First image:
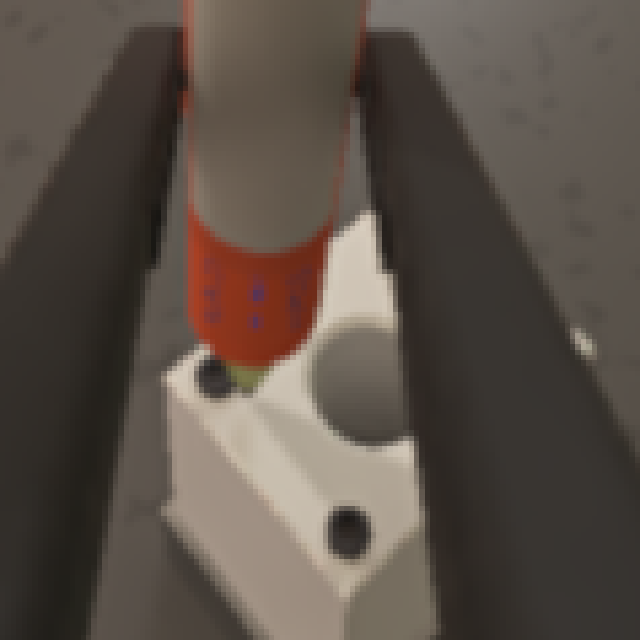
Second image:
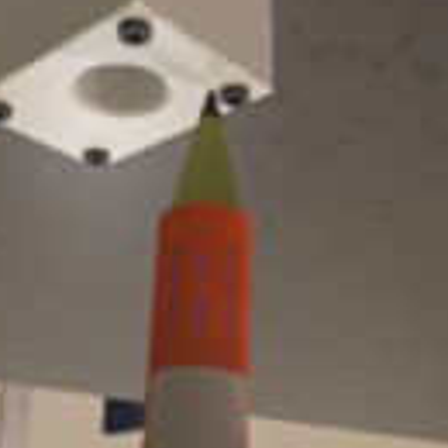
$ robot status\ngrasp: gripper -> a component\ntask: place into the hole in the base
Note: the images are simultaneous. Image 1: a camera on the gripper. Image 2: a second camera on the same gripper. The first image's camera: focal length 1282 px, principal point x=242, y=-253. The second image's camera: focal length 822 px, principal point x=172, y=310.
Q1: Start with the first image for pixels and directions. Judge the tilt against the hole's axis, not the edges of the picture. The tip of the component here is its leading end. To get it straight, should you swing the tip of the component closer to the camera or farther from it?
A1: closer

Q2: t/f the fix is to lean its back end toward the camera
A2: false

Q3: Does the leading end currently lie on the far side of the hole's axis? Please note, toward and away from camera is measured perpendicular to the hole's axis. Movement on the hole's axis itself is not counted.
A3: no

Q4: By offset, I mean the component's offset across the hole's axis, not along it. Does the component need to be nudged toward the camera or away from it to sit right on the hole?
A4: Away from it

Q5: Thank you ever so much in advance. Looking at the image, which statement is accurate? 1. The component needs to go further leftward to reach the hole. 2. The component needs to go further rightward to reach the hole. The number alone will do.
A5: 2

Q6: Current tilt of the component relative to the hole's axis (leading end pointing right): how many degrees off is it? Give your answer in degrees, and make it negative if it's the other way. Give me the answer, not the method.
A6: -2.4

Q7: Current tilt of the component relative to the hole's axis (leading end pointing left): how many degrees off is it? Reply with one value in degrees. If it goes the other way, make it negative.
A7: 2.4
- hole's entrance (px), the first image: x=371, y=380
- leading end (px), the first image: x=247, y=391
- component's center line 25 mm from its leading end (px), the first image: x=253, y=315
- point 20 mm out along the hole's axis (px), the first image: x=379, y=306
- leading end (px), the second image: x=211, y=92
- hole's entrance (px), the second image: x=120, y=92
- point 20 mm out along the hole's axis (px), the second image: x=117, y=182
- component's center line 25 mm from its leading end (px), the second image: x=206, y=203
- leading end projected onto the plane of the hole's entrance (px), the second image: x=211, y=84
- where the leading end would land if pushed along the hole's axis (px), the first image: x=247, y=397

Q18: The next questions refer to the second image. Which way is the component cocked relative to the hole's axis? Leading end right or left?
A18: right

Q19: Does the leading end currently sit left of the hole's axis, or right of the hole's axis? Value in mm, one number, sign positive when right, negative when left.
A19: 18.2

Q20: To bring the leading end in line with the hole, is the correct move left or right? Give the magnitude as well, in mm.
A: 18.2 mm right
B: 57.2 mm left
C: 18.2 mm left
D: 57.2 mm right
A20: C
